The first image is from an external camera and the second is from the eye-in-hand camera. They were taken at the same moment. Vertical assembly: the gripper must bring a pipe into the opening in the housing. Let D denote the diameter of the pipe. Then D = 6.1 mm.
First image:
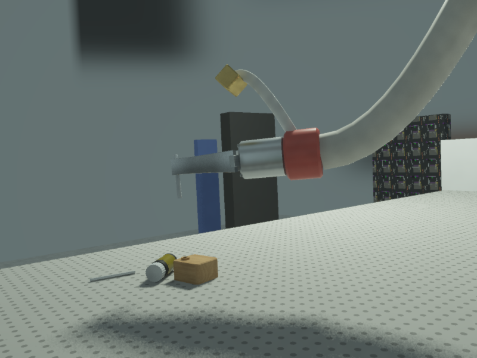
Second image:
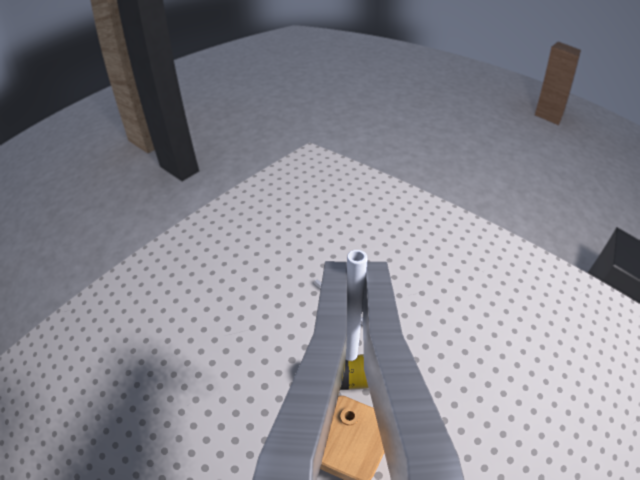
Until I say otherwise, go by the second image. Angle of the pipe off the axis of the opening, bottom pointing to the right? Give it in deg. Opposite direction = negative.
0.6
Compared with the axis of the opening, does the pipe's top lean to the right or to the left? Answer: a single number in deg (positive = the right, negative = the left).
-0.6
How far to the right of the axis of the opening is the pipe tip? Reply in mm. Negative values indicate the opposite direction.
-4
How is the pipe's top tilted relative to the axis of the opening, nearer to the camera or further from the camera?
Further
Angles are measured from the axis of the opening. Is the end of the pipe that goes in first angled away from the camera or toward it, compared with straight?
toward
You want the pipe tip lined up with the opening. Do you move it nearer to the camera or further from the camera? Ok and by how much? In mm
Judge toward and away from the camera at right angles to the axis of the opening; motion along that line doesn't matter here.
Nearer, 2 mm
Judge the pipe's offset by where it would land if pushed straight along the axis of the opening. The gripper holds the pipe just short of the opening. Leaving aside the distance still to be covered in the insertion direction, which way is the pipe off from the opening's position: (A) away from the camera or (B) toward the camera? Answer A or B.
A
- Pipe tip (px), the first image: (179, 198)
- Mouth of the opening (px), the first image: (185, 257)
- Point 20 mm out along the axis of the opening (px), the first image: (184, 242)
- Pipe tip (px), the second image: (350, 354)
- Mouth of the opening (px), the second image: (349, 415)
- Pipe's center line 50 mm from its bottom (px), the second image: (356, 275)
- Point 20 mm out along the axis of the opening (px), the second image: (351, 405)
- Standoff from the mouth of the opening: 81 mm
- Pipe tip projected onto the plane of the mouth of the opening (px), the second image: (344, 412)
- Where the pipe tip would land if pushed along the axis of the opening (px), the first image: (182, 257)
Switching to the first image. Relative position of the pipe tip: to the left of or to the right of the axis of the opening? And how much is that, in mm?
Left, 3 mm
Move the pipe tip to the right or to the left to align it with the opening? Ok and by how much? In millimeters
Right, 3 mm
